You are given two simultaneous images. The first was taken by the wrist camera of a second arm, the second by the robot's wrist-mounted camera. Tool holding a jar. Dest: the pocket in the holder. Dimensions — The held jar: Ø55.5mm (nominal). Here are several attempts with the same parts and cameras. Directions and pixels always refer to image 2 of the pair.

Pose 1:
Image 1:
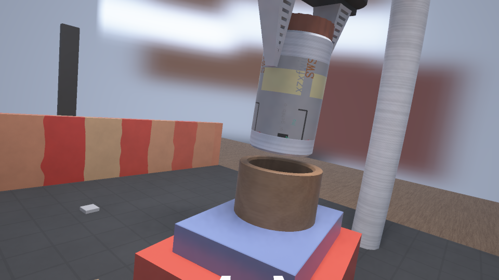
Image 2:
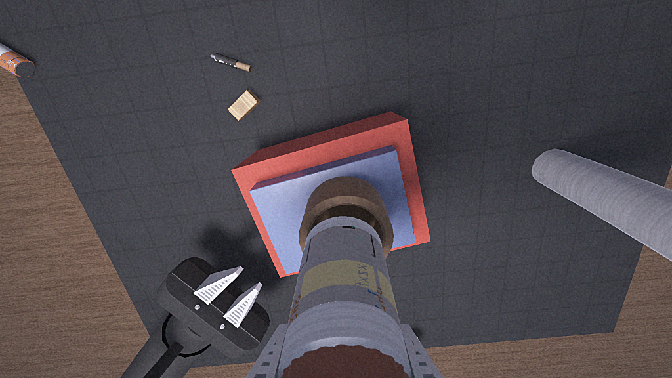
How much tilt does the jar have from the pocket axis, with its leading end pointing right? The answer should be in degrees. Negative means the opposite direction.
0
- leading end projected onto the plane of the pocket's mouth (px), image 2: [343, 238]

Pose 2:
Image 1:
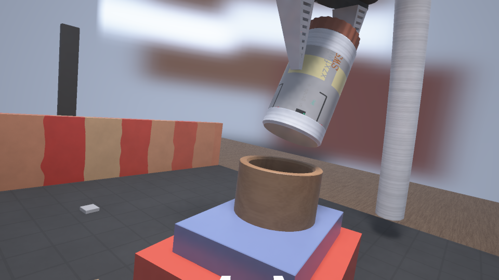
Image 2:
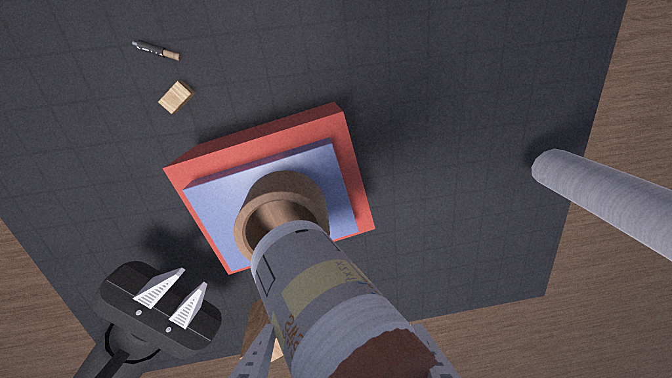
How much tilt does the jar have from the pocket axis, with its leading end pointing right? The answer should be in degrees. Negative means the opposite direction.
-23
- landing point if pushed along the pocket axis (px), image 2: [292, 234]

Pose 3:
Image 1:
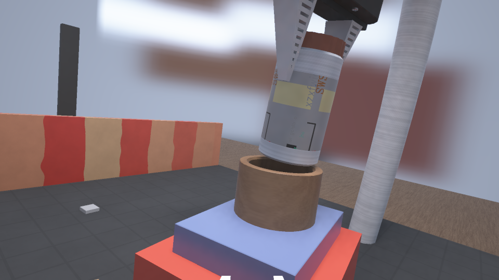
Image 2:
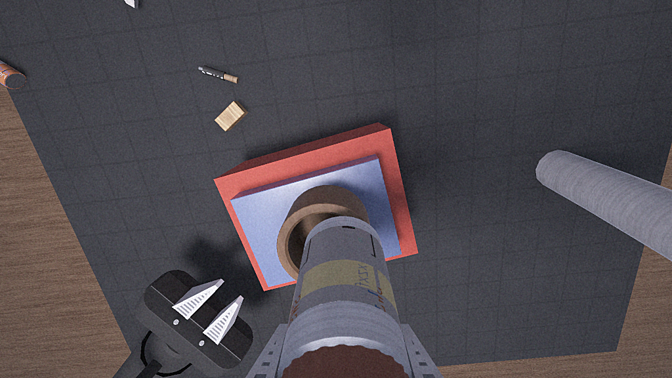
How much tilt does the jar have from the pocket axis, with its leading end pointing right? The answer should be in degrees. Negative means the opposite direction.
0
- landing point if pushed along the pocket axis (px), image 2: [343, 244]

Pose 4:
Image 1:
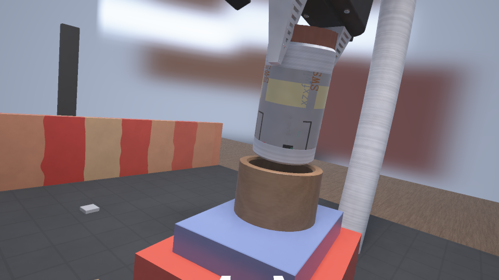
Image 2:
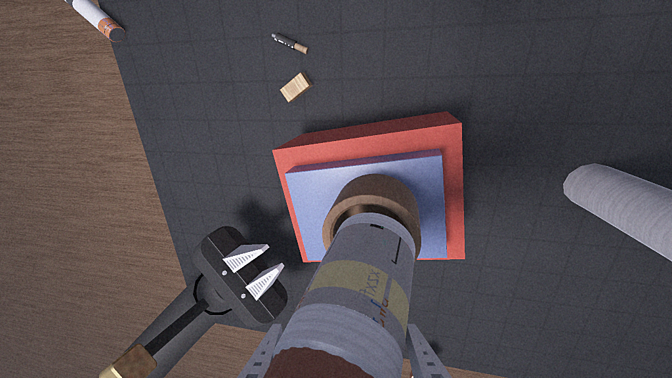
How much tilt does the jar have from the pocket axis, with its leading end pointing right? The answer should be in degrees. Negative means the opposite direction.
+5
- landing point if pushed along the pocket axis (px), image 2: [376, 238]

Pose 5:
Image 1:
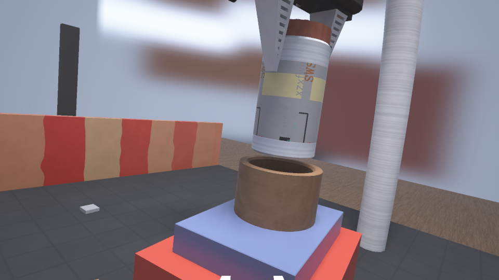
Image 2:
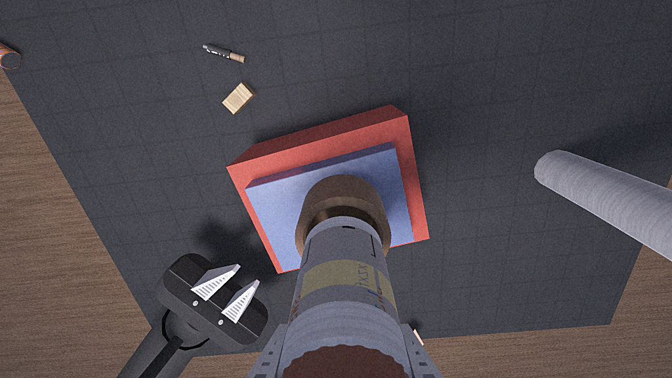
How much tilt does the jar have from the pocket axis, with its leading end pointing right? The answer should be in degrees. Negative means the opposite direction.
0
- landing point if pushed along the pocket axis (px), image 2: [343, 240]
